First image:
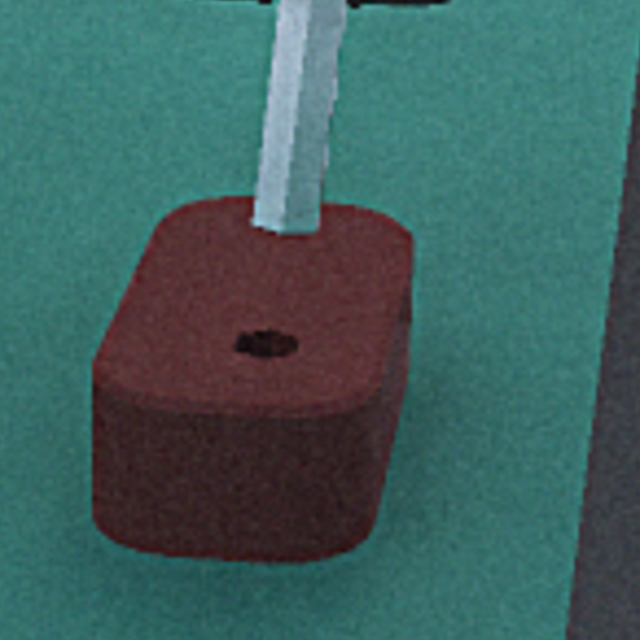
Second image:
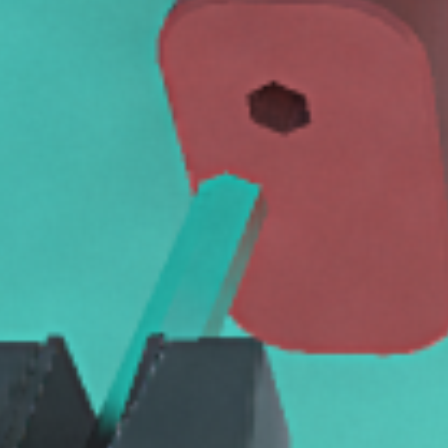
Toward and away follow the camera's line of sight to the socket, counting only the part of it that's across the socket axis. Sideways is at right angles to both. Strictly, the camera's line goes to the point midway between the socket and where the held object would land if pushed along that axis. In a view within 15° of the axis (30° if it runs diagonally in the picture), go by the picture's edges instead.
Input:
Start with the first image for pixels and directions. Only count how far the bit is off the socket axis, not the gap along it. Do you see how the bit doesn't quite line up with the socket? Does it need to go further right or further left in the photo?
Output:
It needs to go further left.

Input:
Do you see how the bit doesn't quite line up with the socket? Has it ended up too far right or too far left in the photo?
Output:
It's ended up too far right.

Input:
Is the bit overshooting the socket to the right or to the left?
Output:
right

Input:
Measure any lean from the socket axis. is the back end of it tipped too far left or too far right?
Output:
right

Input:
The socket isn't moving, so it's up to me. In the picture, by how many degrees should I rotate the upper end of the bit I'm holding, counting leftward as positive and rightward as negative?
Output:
5°

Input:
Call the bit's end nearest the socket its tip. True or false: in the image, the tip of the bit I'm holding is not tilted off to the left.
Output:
False

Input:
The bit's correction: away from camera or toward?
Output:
Toward the camera.

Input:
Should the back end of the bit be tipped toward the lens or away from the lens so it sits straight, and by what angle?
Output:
Toward the lens, 8°

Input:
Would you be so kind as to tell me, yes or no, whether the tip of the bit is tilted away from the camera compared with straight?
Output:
No
